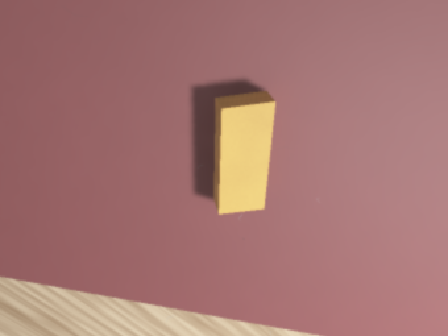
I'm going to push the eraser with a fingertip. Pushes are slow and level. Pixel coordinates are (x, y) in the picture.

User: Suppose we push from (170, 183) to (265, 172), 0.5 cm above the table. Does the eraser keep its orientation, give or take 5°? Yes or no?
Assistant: No
